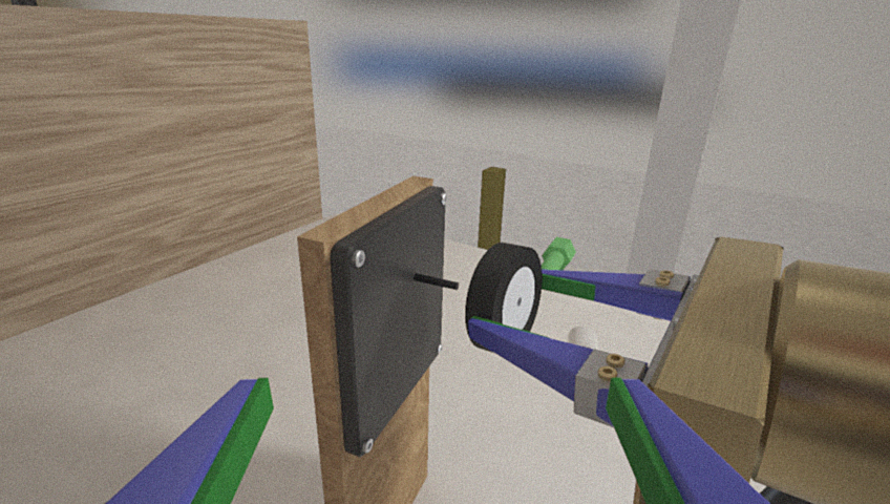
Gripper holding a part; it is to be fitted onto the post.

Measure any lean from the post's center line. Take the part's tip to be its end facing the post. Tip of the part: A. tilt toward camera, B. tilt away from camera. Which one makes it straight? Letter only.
A
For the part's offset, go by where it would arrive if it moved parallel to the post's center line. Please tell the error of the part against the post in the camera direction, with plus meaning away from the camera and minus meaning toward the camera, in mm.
+3.6 mm
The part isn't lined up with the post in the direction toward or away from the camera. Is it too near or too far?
Too far
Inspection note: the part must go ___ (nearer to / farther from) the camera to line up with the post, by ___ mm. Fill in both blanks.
Nearer to, 3.6 mm
